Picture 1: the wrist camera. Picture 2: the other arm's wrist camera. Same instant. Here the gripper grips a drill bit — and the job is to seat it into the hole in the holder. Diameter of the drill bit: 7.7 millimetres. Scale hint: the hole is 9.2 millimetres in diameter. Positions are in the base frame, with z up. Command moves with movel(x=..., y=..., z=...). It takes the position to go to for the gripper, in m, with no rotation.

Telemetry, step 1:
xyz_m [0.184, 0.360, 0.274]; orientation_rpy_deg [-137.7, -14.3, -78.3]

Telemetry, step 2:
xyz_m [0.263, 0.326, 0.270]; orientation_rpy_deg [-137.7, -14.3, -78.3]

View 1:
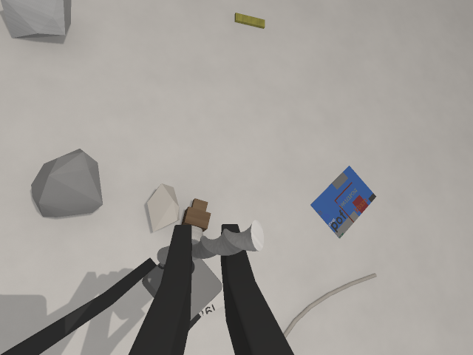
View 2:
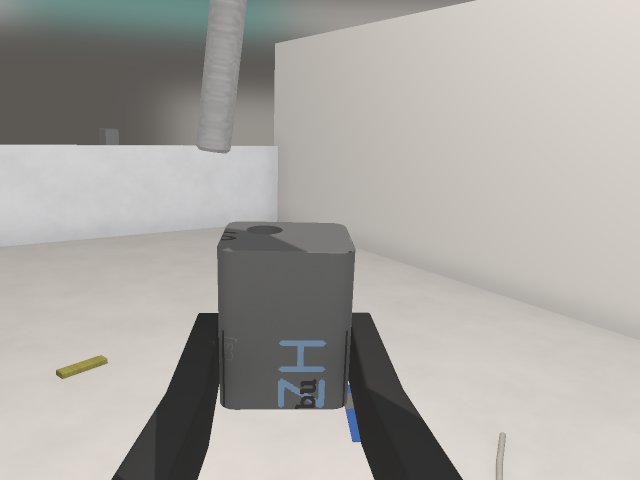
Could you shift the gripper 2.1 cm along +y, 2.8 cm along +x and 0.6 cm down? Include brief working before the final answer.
Now at [0.263, 0.326, 0.270]
Move by [0.028, 0.021, -0.006]
x: 0.263 + 0.028 = 0.291
y: 0.326 + 0.021 = 0.347
z: 0.270 - 0.006 = 0.264
Answer: movel(x=0.291, y=0.347, z=0.264)
